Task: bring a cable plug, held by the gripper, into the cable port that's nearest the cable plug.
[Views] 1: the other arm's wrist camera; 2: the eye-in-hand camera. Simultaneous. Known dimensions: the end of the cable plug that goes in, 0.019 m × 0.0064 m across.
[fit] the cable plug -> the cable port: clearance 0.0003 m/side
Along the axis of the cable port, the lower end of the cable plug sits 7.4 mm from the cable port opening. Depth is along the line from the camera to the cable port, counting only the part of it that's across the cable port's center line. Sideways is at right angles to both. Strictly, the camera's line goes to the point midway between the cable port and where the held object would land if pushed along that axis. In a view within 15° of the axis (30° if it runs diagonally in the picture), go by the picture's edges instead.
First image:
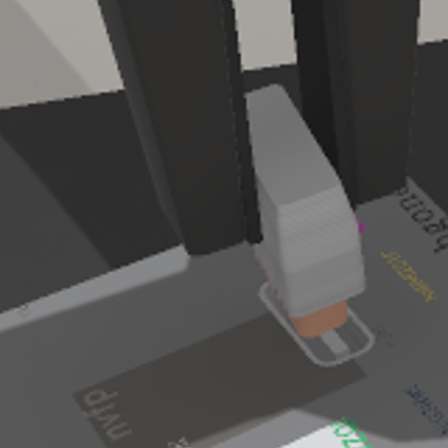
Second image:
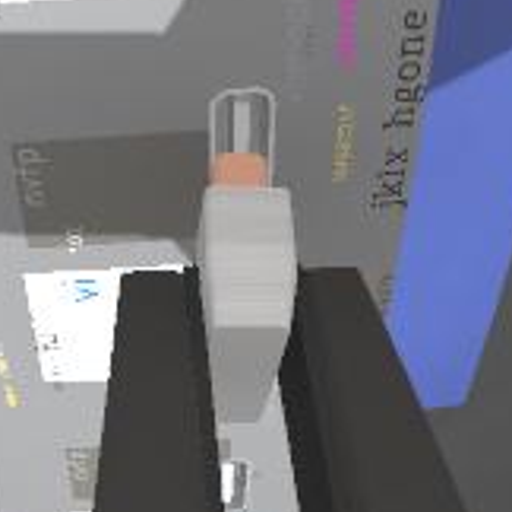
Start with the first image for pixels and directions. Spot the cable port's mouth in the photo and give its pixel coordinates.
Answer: (315, 316)
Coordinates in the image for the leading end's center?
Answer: (300, 284)
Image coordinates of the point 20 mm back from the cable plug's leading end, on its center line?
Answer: (282, 171)
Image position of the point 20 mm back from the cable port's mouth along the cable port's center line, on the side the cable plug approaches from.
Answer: (302, 192)
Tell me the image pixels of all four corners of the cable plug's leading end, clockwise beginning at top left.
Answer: (250, 247), (298, 229), (352, 322), (302, 343)
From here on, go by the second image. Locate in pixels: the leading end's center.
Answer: (232, 204)
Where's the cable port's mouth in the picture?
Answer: (242, 153)
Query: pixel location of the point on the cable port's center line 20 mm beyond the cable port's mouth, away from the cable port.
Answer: (263, 266)
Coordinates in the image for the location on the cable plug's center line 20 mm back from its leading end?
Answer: (237, 341)
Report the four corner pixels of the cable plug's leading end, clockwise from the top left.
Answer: (214, 150), (268, 152), (247, 251), (199, 249)
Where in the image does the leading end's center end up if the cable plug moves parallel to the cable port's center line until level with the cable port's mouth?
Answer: (225, 165)
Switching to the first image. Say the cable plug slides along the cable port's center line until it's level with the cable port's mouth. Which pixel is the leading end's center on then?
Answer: (305, 329)
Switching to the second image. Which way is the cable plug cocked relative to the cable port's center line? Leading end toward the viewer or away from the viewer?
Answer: toward
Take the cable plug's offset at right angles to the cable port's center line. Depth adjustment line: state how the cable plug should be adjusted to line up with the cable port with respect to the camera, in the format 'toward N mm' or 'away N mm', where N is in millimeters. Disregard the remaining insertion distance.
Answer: toward 1.3 mm
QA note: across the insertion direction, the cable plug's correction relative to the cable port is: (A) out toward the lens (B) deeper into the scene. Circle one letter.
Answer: A
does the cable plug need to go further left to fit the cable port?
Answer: no
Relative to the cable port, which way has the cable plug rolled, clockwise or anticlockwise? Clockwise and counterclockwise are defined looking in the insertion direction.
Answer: clockwise
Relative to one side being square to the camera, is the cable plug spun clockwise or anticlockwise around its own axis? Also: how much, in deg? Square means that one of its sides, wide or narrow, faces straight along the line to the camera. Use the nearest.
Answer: clockwise, 8°
